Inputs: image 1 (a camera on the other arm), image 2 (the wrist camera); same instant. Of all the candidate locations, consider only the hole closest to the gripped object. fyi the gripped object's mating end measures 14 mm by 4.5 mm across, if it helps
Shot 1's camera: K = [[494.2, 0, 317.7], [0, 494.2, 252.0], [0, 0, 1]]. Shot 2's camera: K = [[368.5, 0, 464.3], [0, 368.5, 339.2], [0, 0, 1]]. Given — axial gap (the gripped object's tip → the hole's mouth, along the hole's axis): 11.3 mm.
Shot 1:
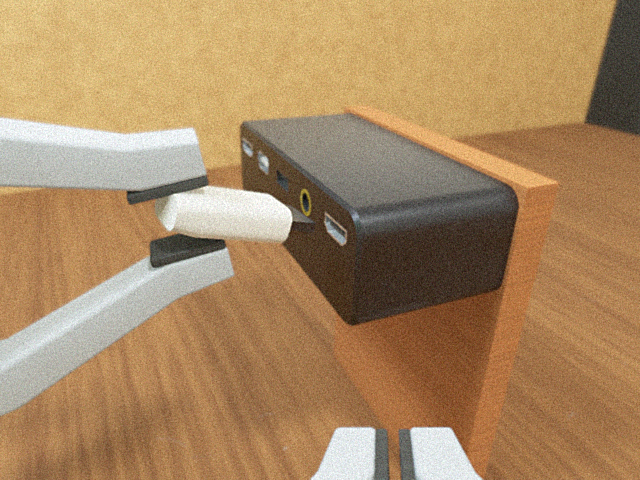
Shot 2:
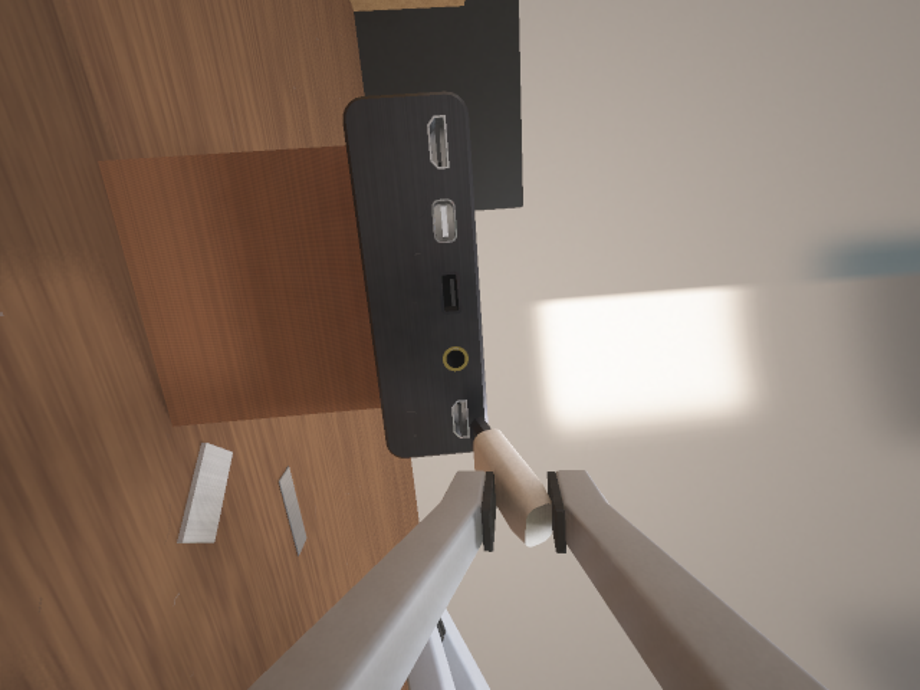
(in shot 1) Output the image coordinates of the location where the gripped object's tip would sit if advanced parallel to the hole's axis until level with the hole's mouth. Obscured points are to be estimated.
x=336, y=215
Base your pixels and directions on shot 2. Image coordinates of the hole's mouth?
x=460, y=419
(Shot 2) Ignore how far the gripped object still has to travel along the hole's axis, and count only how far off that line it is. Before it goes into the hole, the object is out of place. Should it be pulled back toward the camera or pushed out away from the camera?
Pulled back
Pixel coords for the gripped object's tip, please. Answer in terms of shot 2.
x=476, y=434
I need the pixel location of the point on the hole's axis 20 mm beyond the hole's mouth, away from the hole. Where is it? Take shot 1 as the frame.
x=271, y=240
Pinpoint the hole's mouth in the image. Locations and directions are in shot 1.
x=335, y=230
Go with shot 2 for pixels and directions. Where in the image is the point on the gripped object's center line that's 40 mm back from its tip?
x=539, y=525
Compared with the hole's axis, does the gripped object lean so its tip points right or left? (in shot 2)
left
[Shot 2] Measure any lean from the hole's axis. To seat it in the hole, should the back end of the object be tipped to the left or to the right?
left
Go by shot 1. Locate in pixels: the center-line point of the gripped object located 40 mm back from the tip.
x=166, y=206
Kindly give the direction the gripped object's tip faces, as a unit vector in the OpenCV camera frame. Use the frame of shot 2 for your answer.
[-0.38, -0.37, 0.85]
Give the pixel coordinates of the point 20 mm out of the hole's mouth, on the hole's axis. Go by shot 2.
x=463, y=446
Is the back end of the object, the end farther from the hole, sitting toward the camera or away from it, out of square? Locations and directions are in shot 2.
Away from it
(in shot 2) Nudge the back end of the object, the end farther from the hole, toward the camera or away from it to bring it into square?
Toward the camera
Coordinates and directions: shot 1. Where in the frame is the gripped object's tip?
x=301, y=221
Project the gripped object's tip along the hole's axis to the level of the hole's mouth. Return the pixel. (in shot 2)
x=473, y=419
